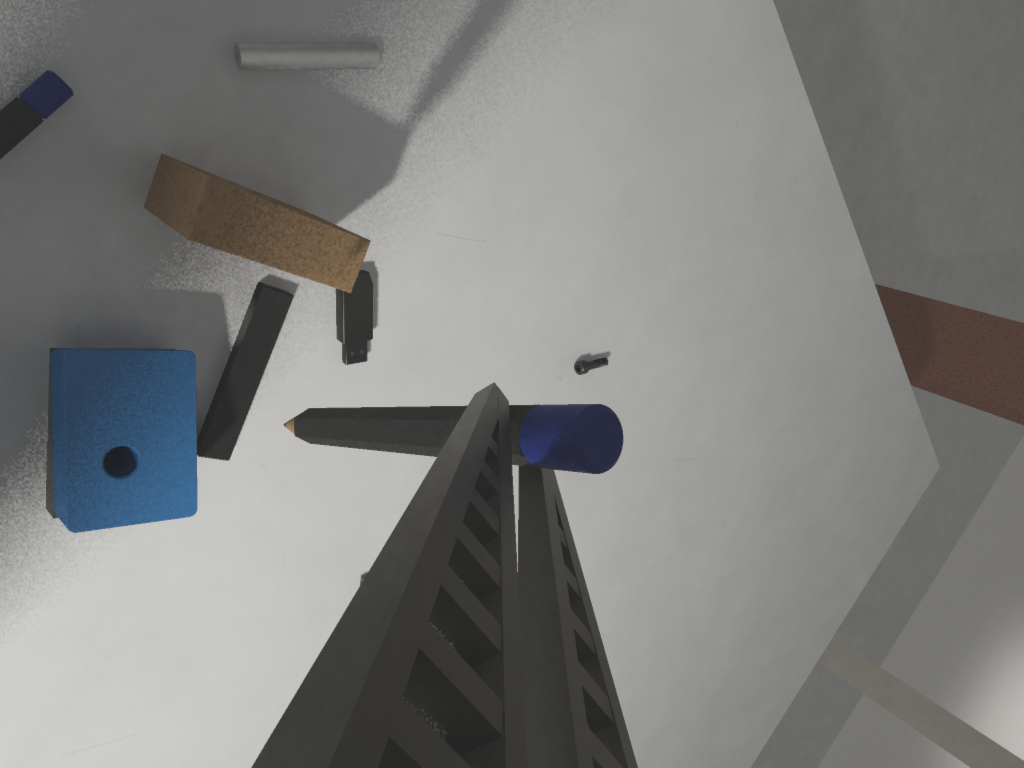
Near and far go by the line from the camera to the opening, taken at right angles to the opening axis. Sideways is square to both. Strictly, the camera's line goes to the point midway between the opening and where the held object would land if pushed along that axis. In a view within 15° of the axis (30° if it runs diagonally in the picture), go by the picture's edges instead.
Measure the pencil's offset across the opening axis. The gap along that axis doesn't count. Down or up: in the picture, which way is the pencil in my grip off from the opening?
up

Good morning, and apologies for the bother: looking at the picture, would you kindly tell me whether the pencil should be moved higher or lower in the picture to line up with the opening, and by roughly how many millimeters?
Lower, by 30.8 mm

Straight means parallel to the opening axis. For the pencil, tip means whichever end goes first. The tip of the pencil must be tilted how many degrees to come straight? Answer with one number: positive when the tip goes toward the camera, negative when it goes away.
+7°

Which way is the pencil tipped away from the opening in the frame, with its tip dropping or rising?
dropping

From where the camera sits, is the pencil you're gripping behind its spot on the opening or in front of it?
Behind

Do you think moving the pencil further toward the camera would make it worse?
No
